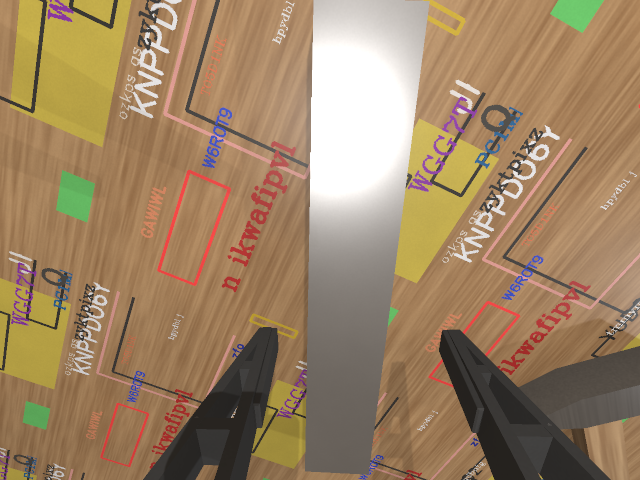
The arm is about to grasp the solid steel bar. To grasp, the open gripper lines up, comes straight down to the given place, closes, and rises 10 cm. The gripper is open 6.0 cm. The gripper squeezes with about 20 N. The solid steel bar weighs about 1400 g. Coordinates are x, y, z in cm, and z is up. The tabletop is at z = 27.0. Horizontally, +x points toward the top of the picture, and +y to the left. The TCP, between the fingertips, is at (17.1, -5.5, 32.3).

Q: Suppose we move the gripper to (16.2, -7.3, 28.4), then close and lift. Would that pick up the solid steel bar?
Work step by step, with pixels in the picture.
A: Open fingertips: (328, 301) and (452, 303)
Their height above the table: 1.4 cm
Way in: a finger hits the solid steel bar at (327, 301).
Answer: No
